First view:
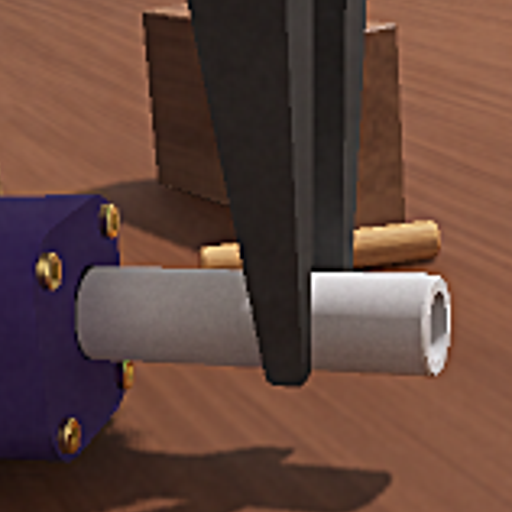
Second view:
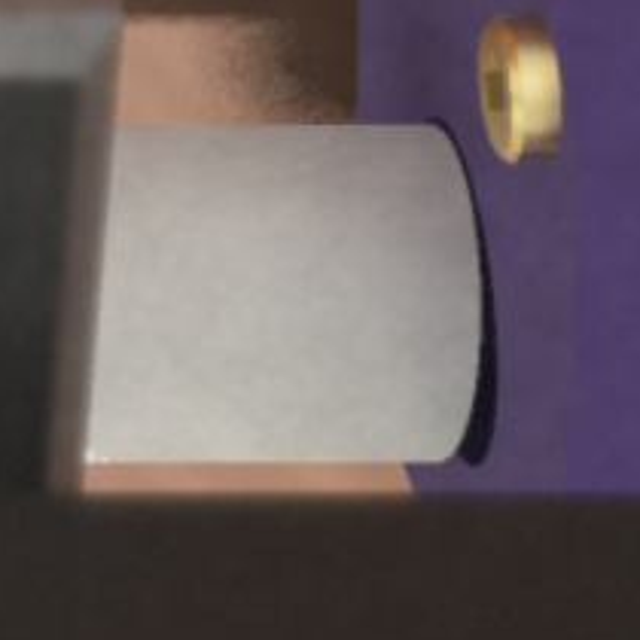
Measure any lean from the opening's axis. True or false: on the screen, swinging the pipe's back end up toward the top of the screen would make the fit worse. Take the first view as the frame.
False
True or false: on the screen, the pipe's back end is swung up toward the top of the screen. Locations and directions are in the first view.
False
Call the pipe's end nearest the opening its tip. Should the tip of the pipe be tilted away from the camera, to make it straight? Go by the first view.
No
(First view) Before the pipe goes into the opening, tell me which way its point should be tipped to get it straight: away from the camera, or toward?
Toward
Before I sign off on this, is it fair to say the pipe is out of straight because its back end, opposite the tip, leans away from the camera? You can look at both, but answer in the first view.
No
